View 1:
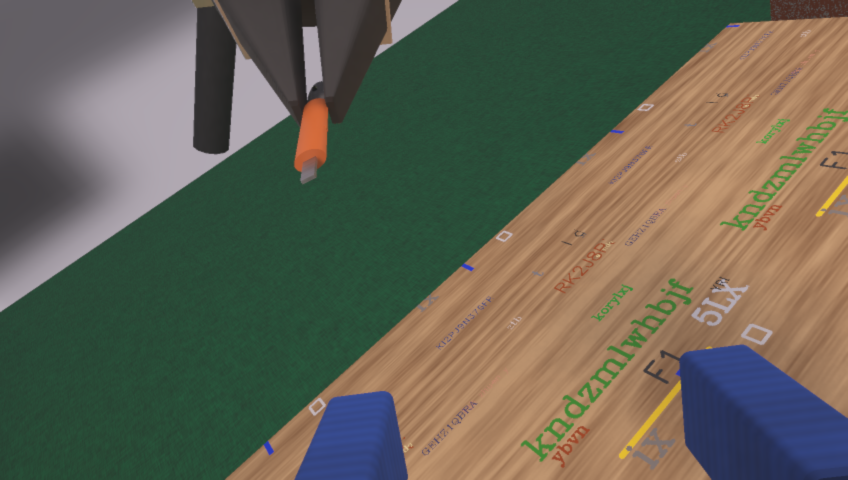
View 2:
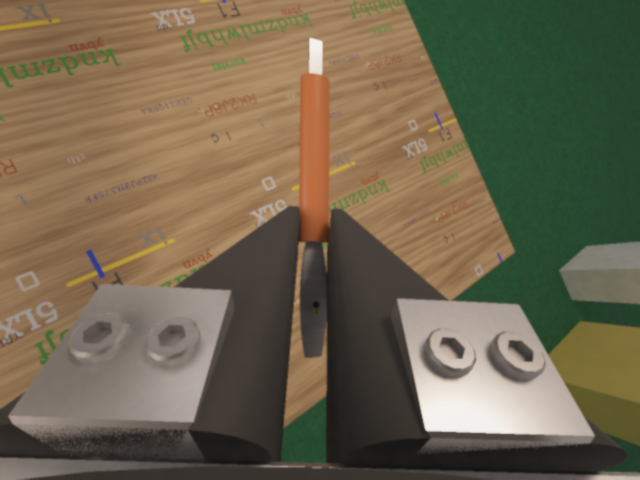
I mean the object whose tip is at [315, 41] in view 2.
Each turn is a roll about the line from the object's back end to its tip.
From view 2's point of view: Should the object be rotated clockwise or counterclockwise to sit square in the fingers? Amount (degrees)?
19 deg counterclockwise
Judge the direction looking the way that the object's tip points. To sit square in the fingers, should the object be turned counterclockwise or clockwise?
Counterclockwise
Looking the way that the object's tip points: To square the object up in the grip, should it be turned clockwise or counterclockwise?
Counterclockwise
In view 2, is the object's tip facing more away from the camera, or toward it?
Away
